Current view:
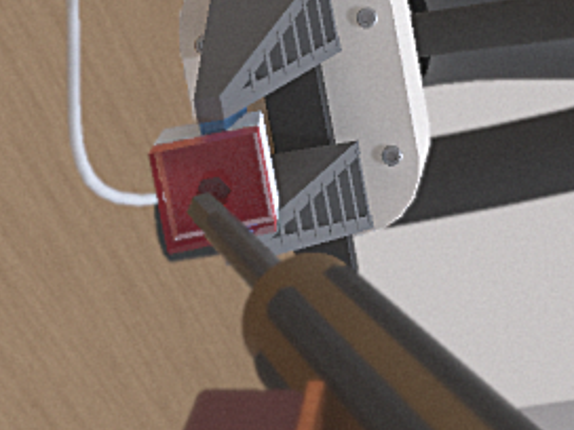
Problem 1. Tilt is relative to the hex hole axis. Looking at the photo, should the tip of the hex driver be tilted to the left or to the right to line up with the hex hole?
To the right.
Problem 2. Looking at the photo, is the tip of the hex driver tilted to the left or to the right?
To the left.
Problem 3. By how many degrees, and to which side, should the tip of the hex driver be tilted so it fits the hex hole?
19.3° to the right
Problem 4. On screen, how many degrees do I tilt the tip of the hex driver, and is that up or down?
3.2°, down
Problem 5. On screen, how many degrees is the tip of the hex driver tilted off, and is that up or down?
3.2°, up
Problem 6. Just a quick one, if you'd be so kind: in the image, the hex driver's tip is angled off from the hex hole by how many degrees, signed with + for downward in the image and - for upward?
-3.2°
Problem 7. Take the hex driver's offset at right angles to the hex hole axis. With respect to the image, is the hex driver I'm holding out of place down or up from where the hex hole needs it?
up
